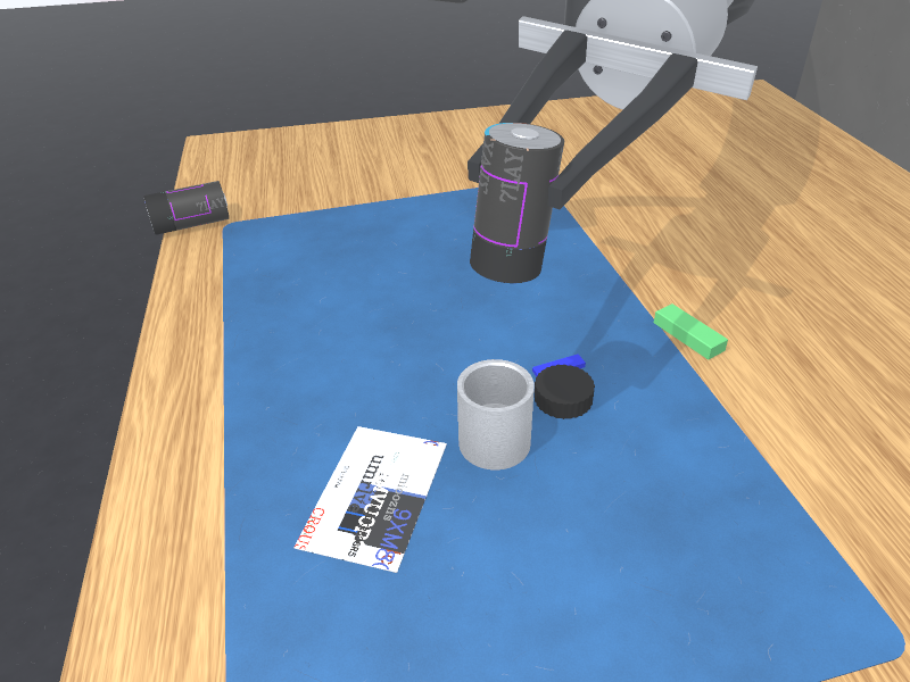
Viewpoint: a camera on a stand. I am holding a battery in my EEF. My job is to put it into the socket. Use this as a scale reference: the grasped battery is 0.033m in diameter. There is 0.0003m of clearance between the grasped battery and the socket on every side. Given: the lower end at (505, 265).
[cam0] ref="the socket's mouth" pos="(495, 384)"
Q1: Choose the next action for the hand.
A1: Tilt the battery's upper end 6.3° left and 4.5° toward the camera, pivoting on its lower end. Shift the battery 3.7 mm left and 4.0 mm away from the camera. Then guide it straight in.
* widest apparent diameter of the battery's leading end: 72 px
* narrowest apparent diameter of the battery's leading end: 34 px
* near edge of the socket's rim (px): (494, 406)
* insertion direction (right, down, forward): [0.02, 0.78, 0.62]
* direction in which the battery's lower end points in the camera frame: [-0.09, 0.82, 0.56]
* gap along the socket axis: 77.3 mm
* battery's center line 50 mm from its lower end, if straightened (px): (507, 164)
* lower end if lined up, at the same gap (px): (497, 260)
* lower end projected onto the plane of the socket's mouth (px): (502, 389)
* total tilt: 7.7°
